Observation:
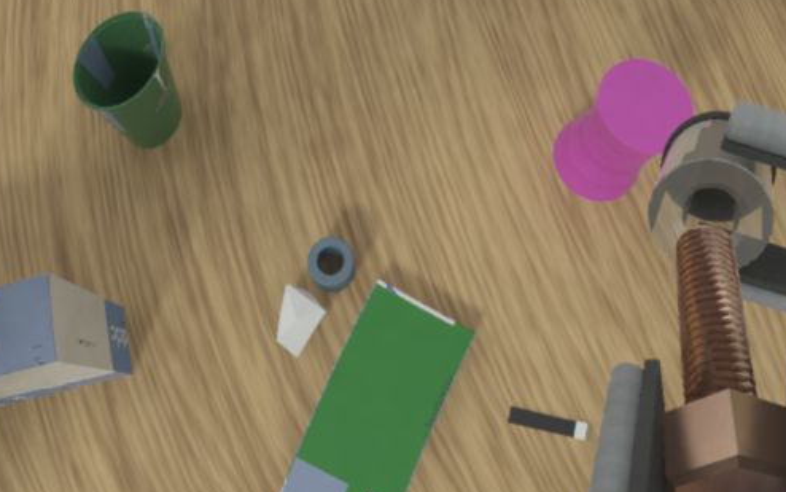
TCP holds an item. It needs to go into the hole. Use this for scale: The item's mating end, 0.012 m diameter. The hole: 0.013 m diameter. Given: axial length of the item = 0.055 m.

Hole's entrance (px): [710, 218]
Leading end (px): [704, 246]
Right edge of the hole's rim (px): [740, 223]
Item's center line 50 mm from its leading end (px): [729, 469]
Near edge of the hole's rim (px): [714, 191]
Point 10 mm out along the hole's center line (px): [707, 239]
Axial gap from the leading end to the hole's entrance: 1.22 cm
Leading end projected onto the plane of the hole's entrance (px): [708, 221]
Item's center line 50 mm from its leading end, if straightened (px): [678, 416]

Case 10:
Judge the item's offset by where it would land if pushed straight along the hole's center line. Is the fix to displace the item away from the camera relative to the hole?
No

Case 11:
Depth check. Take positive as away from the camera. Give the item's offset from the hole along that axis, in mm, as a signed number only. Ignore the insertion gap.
+0.8

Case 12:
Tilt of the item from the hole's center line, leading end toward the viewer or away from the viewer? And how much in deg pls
Toward, 13 deg

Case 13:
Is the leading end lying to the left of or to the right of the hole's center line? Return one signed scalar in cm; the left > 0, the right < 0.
+0.04

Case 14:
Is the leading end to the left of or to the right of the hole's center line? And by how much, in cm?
Left, 0.04 cm

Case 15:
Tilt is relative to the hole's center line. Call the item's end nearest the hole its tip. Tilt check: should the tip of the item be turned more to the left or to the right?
right

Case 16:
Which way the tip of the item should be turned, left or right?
It should be turned to the right.
